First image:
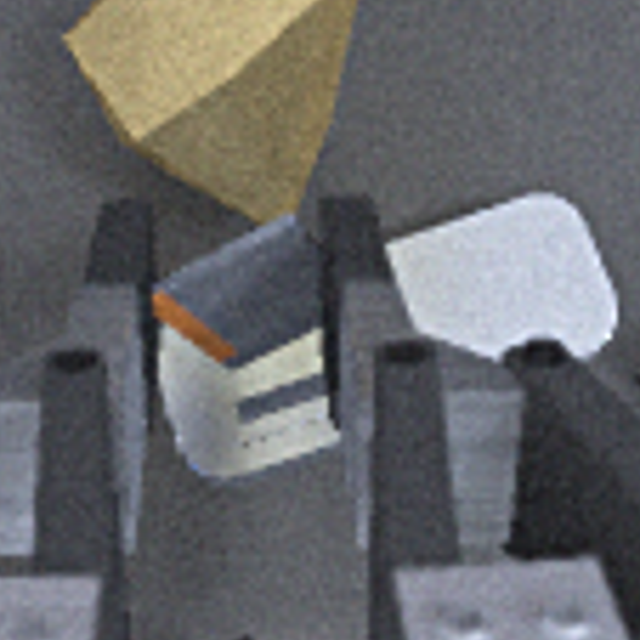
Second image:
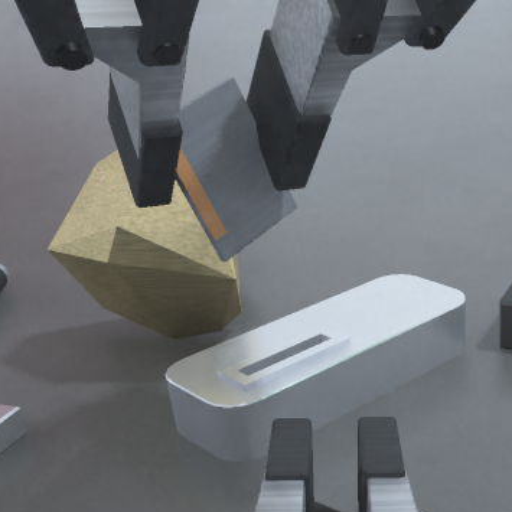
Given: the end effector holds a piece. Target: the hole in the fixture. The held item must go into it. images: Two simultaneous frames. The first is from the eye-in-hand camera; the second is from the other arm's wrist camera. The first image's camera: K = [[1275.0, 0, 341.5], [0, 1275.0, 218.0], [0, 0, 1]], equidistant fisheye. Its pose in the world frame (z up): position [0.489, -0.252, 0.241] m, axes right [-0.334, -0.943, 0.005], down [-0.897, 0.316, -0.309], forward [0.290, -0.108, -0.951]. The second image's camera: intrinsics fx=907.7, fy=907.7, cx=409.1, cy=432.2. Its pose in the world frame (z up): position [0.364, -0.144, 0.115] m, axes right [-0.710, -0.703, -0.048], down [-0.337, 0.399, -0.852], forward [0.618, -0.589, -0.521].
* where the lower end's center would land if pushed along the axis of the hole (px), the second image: x=276, y=349
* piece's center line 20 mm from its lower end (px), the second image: x=218, y=153
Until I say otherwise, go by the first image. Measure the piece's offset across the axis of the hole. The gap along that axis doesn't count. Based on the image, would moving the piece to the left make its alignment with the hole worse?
Yes
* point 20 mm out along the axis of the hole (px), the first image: x=305, y=367
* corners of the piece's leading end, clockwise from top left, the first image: x=227, y=361, x=361, y=293, x=366, y=304, x=231, y=373
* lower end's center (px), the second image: x=260, y=234
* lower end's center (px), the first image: x=296, y=333
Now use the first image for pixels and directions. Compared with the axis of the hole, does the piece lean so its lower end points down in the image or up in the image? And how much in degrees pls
6 degrees down
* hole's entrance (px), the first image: x=307, y=389
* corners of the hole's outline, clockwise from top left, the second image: x=237, y=370, x=320, y=333, x=331, y=338, x=247, y=375
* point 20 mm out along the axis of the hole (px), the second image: x=275, y=277
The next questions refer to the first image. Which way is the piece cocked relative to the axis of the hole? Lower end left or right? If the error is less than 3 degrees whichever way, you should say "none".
right
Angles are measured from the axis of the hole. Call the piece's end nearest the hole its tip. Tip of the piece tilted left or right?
Right
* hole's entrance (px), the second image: x=285, y=353
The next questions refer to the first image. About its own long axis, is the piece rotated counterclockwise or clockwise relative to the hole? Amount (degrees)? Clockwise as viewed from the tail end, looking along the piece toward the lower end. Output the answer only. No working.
4 degrees counterclockwise
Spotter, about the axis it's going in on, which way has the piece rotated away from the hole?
Counterclockwise
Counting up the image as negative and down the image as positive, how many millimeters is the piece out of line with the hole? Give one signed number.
-3.4 mm
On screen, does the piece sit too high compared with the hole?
Yes
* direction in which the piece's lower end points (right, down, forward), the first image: [0.31, 0.40, 0.86]
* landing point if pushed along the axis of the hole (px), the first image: x=301, y=370
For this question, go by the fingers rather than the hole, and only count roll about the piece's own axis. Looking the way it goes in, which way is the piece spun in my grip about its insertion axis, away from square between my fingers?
Counterclockwise
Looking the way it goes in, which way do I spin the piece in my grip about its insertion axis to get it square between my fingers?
Clockwise
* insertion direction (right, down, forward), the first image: [0.00, 0.31, 0.95]
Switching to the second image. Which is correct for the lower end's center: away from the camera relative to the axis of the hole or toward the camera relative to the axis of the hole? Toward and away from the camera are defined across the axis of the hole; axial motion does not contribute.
away
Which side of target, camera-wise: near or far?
Far.
